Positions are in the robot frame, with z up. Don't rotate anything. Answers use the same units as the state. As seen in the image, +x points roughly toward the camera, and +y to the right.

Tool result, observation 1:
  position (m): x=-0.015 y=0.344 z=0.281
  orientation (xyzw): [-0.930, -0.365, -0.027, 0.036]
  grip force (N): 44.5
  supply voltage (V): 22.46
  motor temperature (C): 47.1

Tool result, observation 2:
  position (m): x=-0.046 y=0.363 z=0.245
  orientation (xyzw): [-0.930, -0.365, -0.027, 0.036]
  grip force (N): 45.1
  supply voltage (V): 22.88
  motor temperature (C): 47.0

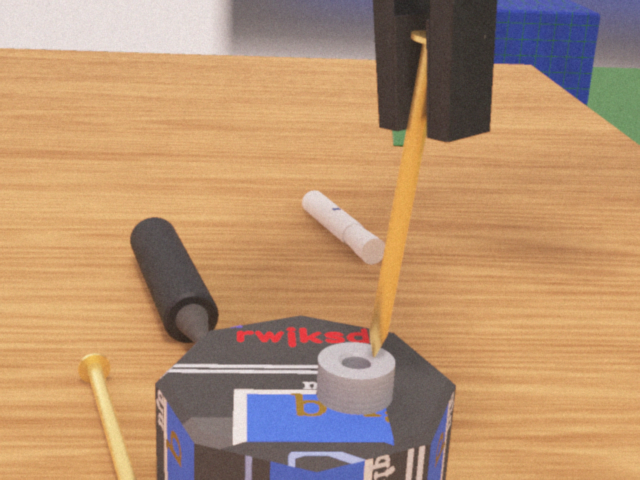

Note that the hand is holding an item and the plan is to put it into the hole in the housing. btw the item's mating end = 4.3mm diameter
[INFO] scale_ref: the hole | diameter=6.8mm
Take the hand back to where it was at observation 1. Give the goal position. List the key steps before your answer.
Now at x=-0.046 y=0.363 z=0.245
Move by x=0.031 y=-0.019 z=0.036
x: -0.046 + 0.031 = -0.015
y: 0.363 - 0.019 = 0.344
z: 0.245 + 0.036 = 0.281
So: x=-0.015 y=0.344 z=0.281
